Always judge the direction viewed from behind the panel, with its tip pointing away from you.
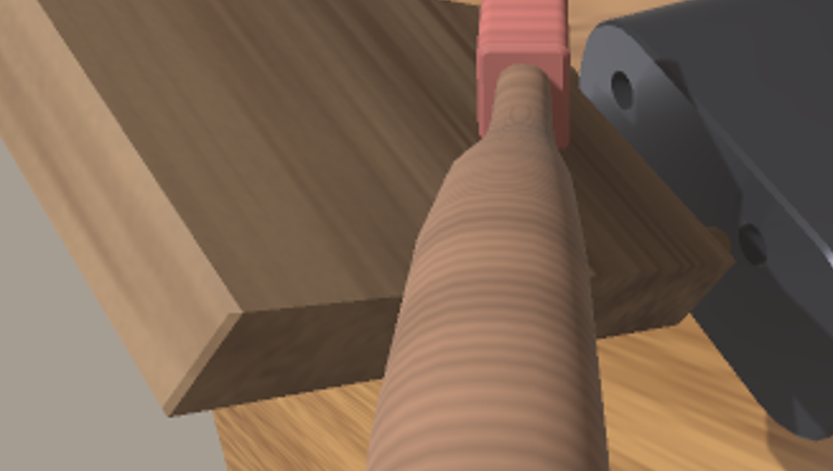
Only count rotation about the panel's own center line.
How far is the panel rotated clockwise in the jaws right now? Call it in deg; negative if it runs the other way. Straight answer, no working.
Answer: 24
